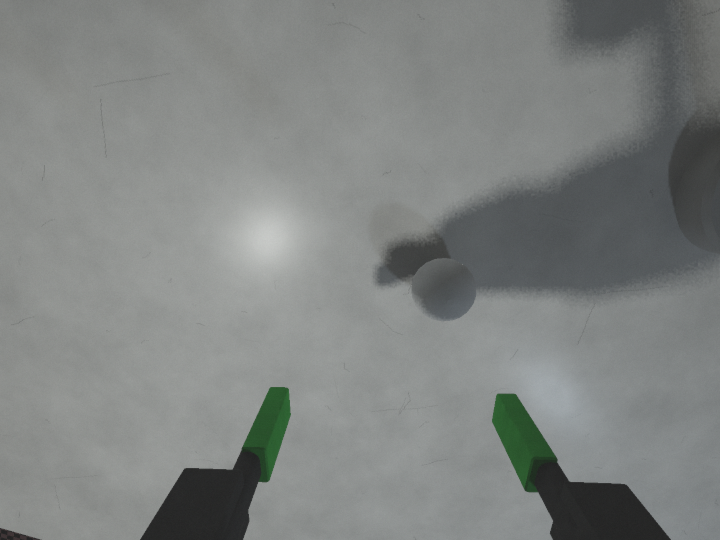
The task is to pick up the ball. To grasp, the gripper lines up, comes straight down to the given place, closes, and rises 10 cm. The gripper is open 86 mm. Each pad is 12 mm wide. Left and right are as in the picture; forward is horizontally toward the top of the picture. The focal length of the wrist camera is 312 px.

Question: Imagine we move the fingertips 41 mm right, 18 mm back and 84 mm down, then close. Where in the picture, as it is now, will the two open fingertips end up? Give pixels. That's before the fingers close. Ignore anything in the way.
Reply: (380, 338) and (505, 341)

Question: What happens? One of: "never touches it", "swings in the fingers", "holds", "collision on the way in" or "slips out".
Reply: never touches it

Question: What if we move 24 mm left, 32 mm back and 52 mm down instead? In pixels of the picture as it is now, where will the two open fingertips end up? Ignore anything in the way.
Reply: (276, 384) and (415, 388)

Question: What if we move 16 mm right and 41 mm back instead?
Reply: (330, 474) and (517, 481)

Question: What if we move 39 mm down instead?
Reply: (307, 351) and (466, 355)

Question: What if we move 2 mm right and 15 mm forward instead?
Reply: (293, 373) and (504, 378)
